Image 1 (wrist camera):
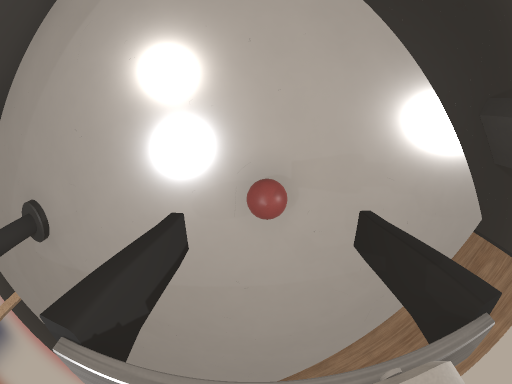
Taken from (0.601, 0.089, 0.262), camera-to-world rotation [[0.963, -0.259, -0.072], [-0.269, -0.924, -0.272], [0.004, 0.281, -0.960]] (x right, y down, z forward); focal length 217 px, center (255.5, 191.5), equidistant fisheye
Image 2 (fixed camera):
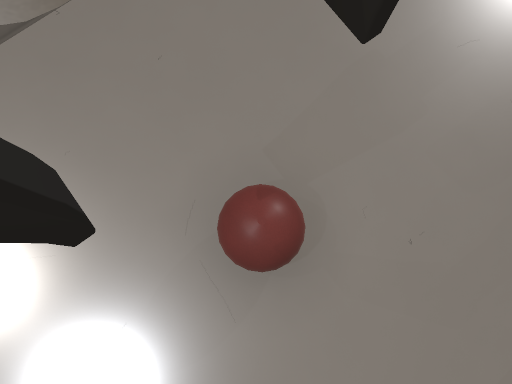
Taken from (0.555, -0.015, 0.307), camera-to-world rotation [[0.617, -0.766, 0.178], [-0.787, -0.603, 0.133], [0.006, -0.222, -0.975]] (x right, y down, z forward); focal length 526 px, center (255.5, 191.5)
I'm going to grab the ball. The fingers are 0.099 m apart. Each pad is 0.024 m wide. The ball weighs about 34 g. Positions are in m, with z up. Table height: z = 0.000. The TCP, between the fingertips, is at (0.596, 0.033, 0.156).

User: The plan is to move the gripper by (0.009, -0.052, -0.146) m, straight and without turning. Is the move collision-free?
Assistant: Yes.

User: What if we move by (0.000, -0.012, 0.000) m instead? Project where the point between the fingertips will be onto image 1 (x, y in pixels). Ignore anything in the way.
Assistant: (278, 250)

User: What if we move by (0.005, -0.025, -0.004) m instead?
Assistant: (290, 261)

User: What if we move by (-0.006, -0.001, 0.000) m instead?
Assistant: (264, 236)

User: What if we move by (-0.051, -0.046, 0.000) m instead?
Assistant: (216, 305)

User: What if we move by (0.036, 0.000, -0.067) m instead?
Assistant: (308, 185)

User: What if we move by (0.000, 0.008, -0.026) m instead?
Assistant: (267, 203)

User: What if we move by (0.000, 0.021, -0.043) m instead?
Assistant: (261, 179)
